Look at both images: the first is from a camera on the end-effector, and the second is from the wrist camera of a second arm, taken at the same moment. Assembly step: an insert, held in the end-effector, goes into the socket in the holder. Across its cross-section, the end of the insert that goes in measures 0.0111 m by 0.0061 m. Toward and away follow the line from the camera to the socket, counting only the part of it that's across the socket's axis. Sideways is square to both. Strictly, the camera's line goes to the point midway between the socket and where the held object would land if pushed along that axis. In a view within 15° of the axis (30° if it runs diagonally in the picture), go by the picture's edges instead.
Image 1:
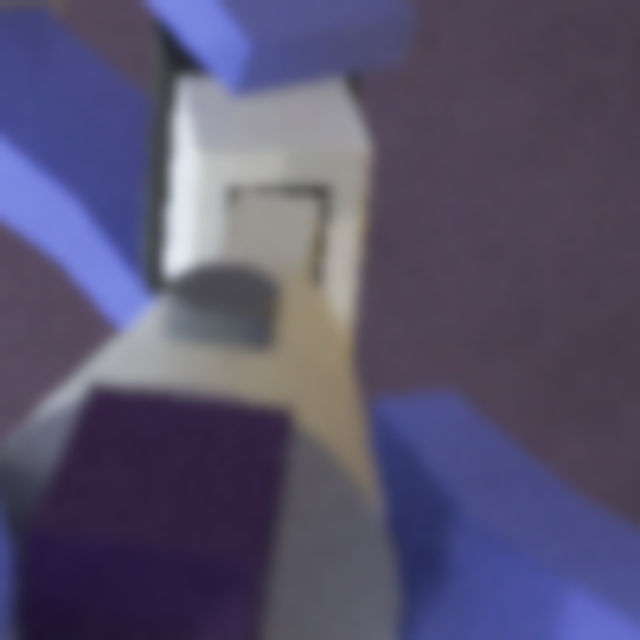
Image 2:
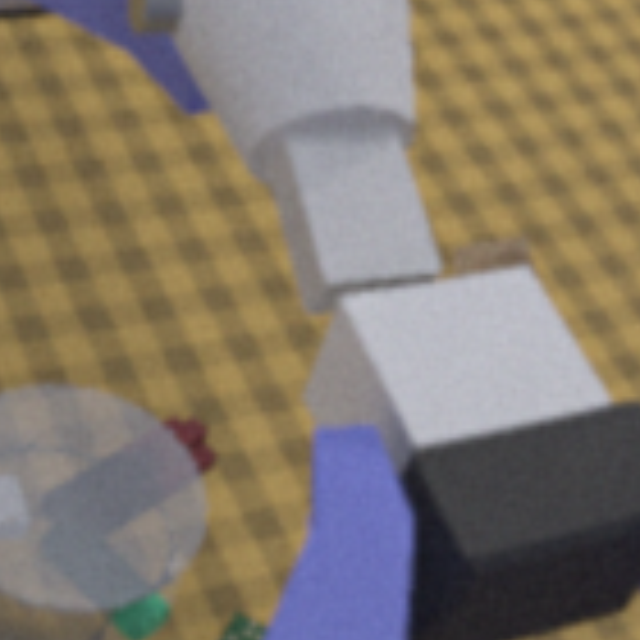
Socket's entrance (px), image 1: [273, 262]
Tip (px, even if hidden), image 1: [274, 257]
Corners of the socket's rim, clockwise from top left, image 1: [234, 190], [324, 190], [311, 332], [222, 331]
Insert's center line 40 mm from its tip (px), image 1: [181, 562]
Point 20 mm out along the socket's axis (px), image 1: [301, 379]
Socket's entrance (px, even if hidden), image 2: [413, 329]
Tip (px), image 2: [374, 294]
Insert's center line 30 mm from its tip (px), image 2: [295, 28]
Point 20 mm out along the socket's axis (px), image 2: [329, 174]
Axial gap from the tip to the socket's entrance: 4.2 mm
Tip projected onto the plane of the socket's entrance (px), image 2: [392, 329]
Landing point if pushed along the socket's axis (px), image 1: [268, 235]
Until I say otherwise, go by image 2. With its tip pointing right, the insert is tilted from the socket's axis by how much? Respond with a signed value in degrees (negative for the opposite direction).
-10.3
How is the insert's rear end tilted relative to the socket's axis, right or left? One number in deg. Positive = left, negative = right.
-10.3
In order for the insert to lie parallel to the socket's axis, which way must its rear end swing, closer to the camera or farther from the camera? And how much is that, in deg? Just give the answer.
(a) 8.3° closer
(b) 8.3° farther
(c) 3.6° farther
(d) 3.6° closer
b
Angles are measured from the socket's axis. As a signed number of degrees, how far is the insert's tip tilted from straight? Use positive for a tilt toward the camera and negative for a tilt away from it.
-8.3°
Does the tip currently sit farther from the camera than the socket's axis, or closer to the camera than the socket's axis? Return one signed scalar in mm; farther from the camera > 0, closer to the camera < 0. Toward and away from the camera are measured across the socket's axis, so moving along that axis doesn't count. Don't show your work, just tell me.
-1.7
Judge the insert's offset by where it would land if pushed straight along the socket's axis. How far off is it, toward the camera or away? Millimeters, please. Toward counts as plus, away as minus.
+1.7 mm
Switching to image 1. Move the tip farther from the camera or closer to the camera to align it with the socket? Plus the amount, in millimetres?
Farther, 2.3 mm
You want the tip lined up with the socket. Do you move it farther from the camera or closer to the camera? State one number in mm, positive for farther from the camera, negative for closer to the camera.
2.3
